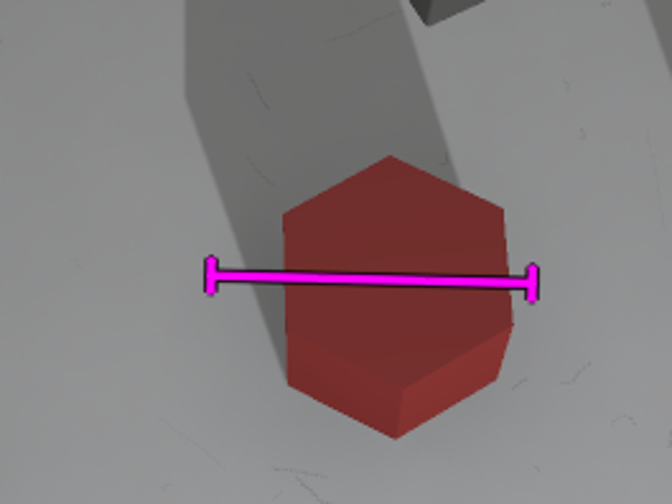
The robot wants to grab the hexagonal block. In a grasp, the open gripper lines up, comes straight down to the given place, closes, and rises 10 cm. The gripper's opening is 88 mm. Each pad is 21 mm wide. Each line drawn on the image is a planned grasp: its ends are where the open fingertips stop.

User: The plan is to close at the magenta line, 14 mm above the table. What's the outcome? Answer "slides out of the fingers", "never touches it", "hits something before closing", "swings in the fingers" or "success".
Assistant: success
